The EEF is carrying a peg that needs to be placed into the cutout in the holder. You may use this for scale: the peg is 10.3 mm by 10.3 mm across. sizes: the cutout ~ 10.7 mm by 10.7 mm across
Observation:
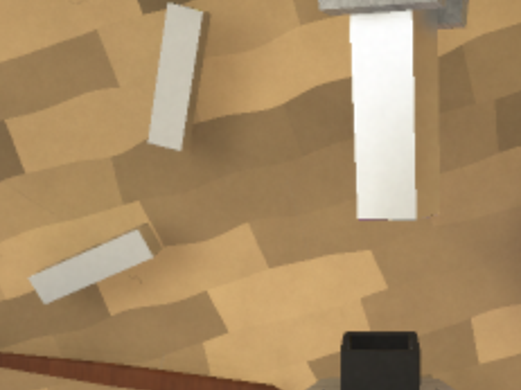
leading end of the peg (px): [399, 216]
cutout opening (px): [380, 341]
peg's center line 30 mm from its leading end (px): [395, 26]
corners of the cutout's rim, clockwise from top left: [351, 333], [408, 333], [411, 349], [348, 349]
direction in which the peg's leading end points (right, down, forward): [0.03, 0.98, 0.21]

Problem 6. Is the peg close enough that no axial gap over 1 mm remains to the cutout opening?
no
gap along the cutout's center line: 22 mm
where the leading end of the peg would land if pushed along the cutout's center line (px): [399, 346]
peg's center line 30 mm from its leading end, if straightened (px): [400, 27]
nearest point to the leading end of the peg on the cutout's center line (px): [380, 215]

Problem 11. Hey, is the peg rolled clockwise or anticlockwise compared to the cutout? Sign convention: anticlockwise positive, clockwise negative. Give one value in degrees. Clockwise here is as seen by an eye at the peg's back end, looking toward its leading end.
-26

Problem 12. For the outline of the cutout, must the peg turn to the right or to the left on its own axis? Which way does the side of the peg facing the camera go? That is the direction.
right

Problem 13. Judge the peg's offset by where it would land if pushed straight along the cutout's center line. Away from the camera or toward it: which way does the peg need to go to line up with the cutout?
away

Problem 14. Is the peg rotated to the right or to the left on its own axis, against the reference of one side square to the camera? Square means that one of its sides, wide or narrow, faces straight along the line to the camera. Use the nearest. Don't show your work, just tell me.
left

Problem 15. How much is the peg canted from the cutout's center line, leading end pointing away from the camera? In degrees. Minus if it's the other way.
1

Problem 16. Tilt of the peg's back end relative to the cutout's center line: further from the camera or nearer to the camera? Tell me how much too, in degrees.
nearer, 1 deg

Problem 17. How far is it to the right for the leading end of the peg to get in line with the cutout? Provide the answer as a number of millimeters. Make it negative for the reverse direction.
-3

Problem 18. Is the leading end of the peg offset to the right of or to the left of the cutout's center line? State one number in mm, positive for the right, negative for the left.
3
